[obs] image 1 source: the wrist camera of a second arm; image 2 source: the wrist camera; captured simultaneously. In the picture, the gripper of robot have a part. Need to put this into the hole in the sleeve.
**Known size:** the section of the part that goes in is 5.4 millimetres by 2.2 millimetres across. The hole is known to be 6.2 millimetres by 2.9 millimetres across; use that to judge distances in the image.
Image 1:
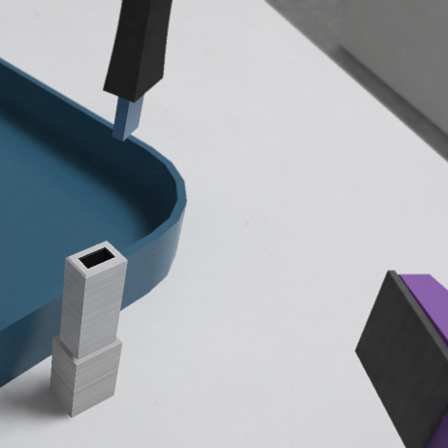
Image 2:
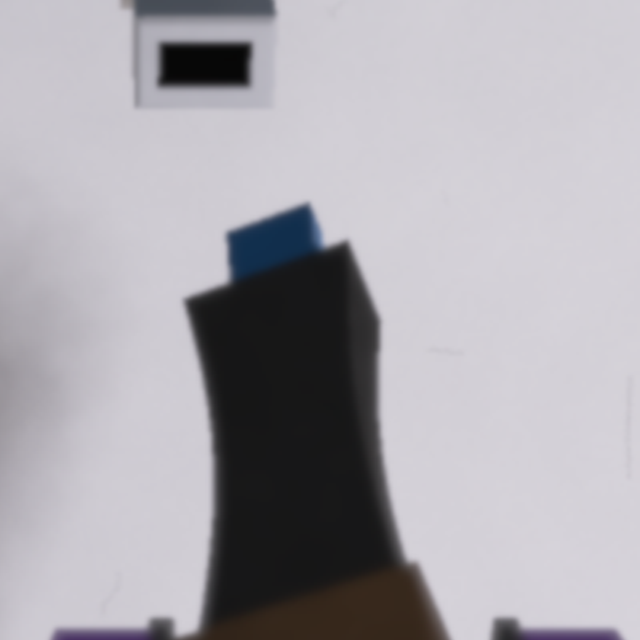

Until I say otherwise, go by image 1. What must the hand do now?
Swing the part's back end 2 degrees to the left and 3 degrees further from the camera, pivoting on its tip. Roll it 23 degrees clockwise, as seen from its back end. Move the part 2 mm to the left and 2 mm nearer to the camera. Then push it straight in.
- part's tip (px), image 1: [125, 132]
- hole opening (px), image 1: [96, 257]
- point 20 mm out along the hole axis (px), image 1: [105, 173]
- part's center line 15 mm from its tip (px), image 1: [138, 52]
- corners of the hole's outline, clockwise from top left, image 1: [79, 258], [104, 248], [113, 256], [88, 267]
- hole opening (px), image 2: [204, 65]
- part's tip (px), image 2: [273, 230]
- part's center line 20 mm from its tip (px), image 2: [293, 414]
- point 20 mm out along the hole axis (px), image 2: [214, 181]
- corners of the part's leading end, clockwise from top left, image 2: [225, 231], [309, 200], [322, 229], [238, 260]
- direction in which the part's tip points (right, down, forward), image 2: [0.00, -0.60, 0.80]
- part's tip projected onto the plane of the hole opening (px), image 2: [251, 64]
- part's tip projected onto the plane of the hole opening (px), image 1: [110, 251]
